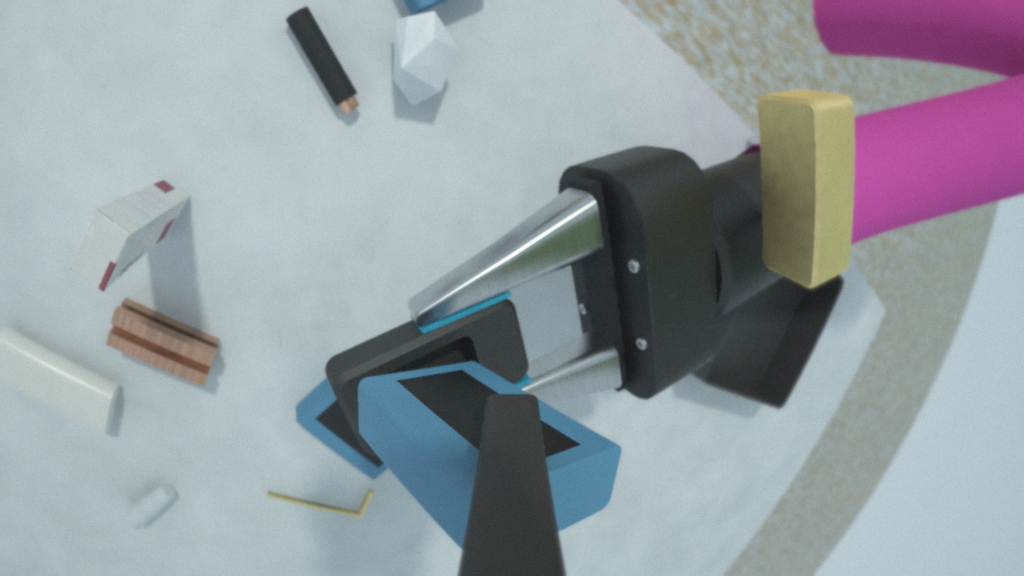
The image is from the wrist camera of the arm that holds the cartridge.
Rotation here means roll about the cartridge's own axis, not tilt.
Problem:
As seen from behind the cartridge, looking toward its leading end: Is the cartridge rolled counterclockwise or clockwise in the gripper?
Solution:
Clockwise
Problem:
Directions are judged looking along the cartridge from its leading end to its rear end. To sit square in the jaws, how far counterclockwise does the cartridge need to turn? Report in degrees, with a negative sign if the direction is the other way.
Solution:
-7
